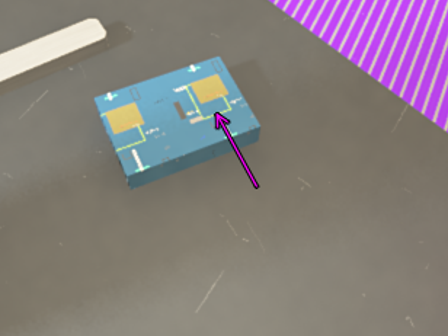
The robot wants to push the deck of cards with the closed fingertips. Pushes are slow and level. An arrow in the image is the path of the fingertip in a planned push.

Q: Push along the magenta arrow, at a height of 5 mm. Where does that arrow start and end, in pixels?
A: From (256, 186) to (217, 114)

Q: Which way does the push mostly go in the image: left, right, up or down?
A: up

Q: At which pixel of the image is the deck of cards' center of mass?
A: (177, 119)

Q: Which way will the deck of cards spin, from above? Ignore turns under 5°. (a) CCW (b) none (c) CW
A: a
